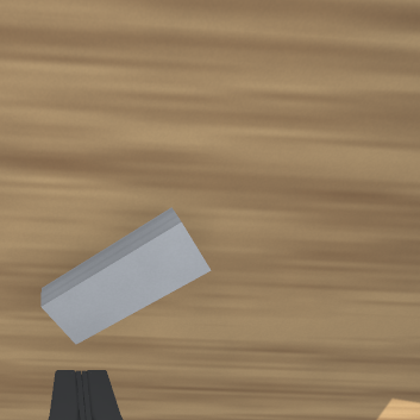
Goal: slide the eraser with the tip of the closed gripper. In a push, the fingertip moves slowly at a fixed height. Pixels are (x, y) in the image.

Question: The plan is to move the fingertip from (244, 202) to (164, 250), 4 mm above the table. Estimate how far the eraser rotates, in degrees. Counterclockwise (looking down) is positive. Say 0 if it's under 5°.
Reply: 0

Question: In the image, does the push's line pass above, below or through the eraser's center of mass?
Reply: Through it

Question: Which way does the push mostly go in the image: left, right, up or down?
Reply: left
